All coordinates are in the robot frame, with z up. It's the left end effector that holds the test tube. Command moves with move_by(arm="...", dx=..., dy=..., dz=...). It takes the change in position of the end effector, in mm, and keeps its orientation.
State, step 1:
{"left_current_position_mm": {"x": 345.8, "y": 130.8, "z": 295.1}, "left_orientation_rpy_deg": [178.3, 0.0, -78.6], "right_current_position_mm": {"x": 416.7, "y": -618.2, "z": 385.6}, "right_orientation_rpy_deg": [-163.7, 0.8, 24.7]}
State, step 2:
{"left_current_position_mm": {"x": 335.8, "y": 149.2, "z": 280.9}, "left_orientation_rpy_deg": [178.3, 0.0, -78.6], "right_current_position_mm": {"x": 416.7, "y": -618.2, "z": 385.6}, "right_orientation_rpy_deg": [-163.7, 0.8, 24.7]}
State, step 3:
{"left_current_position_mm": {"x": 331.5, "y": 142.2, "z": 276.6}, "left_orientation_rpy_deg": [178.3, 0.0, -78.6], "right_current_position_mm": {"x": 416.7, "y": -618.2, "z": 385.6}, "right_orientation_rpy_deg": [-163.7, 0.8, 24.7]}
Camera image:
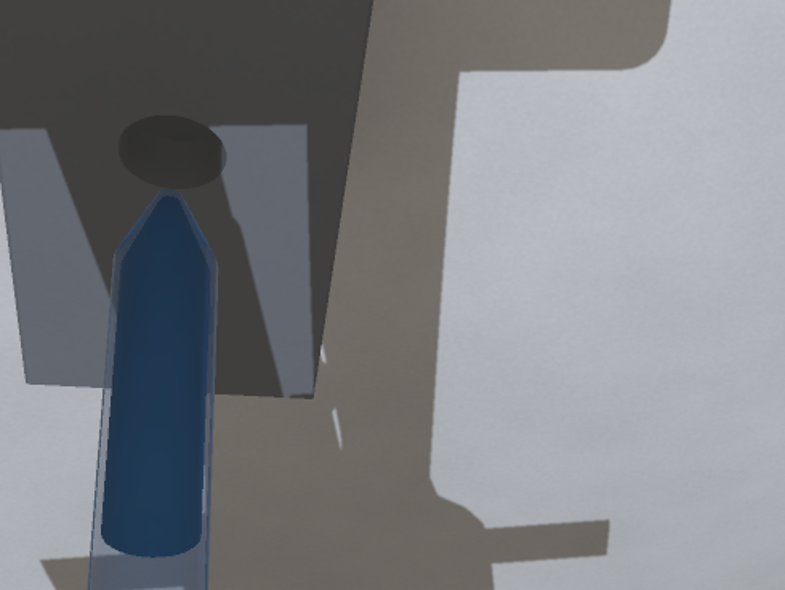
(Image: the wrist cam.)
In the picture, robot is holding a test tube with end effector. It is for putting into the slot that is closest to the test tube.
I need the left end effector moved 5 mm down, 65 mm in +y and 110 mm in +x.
move_by(arm="left", dx=110.0, dy=65.0, dz=-5.0)
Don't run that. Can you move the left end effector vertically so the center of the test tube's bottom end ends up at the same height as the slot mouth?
move_by(arm="left", dx=0.0, dy=0.0, dz=-6.2)
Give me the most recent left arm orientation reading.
[178.3, 0.0, -78.6]
